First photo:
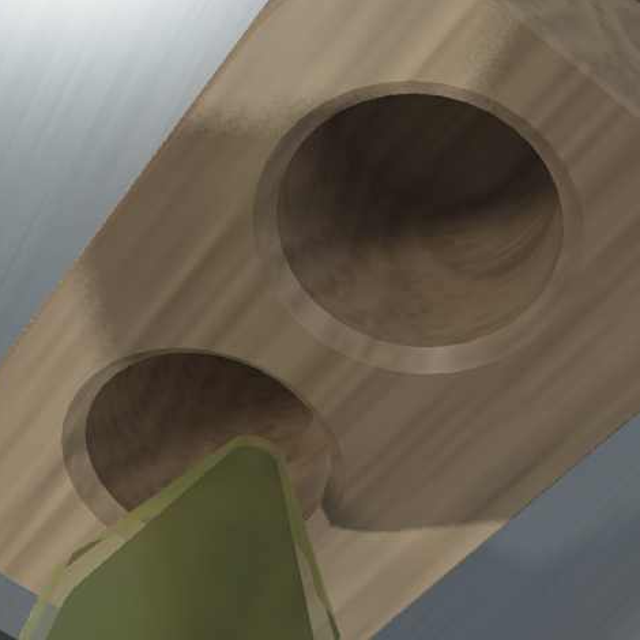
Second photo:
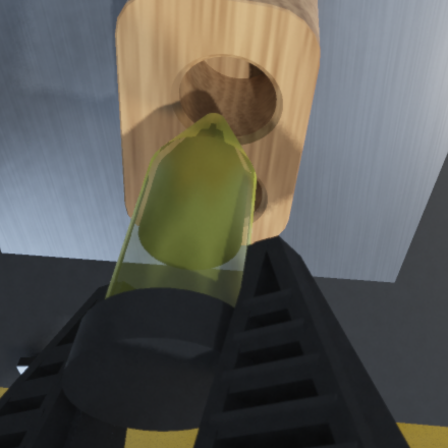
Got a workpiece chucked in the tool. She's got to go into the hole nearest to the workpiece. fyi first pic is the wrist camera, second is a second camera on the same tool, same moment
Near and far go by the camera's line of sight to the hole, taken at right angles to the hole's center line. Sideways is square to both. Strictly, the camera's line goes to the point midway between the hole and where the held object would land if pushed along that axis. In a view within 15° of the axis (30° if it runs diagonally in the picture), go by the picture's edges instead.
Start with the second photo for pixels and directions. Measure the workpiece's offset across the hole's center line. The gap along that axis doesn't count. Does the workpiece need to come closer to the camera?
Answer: Yes.
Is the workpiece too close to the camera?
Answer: No.
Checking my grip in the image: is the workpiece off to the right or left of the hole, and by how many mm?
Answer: Left, 2.0 mm
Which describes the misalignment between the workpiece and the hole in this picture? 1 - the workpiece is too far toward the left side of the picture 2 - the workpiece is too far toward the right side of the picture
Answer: 1
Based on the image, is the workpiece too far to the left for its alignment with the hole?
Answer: Yes
